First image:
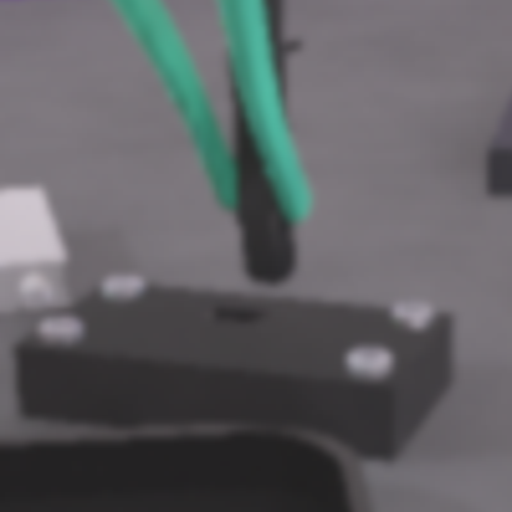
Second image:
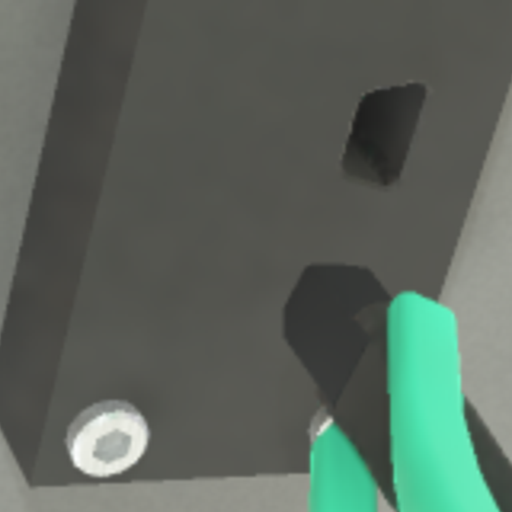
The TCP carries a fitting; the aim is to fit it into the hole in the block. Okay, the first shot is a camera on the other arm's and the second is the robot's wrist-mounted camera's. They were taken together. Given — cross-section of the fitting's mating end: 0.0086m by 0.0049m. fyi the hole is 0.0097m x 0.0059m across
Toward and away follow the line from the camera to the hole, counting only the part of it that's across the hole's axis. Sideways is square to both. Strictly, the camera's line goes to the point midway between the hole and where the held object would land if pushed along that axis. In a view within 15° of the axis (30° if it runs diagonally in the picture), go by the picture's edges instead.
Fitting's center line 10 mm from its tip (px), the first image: (264, 220)
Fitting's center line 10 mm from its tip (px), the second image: (363, 363)
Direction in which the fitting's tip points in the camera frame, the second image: [-0.42, -0.56, 0.71]
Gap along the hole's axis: 9 mm
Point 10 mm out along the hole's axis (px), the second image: (436, 201)
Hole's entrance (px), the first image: (235, 313)

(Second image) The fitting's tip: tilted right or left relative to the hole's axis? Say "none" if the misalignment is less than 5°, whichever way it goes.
none
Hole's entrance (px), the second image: (383, 136)
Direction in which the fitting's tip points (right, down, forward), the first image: [0.02, 0.96, 0.27]
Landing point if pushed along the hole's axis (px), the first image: (269, 335)

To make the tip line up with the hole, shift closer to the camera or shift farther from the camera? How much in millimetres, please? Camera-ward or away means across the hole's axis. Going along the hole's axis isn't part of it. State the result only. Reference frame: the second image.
0 mm
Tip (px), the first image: (267, 281)

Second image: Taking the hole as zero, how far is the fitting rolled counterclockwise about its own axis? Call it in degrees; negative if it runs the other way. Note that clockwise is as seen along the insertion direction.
-13

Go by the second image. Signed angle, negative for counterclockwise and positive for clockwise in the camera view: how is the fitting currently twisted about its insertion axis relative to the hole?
13°
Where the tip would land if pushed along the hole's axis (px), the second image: (267, 229)
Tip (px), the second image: (311, 292)

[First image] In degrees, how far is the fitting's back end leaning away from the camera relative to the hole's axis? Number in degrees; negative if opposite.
0
